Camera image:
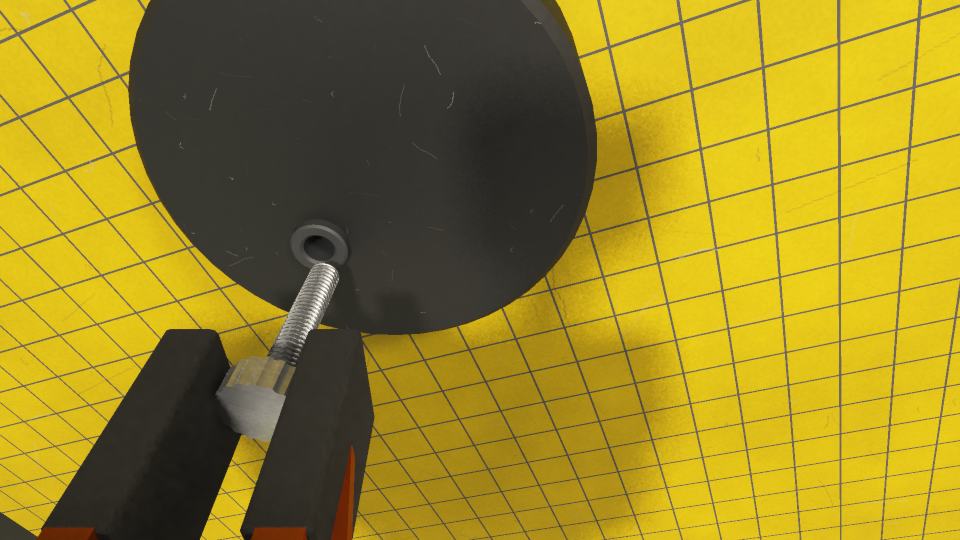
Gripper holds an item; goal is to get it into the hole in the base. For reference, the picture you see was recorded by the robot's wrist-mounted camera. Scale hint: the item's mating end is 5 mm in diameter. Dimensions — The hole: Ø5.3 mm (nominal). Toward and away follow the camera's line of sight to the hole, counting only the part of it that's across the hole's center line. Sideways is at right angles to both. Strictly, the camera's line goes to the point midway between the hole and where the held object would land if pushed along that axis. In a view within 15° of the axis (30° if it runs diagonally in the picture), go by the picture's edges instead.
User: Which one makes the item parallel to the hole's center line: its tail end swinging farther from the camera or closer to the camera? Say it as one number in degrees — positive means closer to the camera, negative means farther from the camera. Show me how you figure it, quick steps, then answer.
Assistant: Tip at [325, 273]
20 mm back along its center line: [284, 361]
If it were straight, that would be at [290, 360]
The difference has a component of 3.7 px farther from the camera
At about 4.75 px/mm, that's 3.7 / 4.75 = 0.8 mm
Its tail end leans asin(0.8 / 20) = 2° that way, so its tip points closer to the camera
So: 2
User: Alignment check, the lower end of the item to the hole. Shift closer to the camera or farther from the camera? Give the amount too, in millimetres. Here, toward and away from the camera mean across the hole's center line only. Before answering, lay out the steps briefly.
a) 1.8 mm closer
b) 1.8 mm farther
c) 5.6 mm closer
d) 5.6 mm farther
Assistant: Tip at [325, 273], hole at [318, 250]
Gap along the axis ≈ 2.9 mm
Pushed straight in, it lands at [329, 263]
Its miss has a component of 8.2 px farther from the camera
Scale that way ≈ 4.54 px/mm
Offset = 8.2 / 4.54 = 1.8 mm
So: a
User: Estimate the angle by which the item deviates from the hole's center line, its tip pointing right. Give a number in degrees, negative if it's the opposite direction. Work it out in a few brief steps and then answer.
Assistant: Tip at [325, 273]
20 mm back along its center line: [284, 361]
If it were straight, that would be at [290, 360]
The difference has a component of 5.3 px left
At about 7.28 px/mm, that's 5.3 / 7.28 = 0.7 mm
Its tail end leans asin(0.7 / 20) = 2° that way, so its tip points right
So: 2
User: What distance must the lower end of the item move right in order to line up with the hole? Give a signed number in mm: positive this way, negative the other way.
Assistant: -2.6
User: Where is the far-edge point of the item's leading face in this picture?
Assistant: [321, 283]
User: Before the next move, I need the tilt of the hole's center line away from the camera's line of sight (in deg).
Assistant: 39
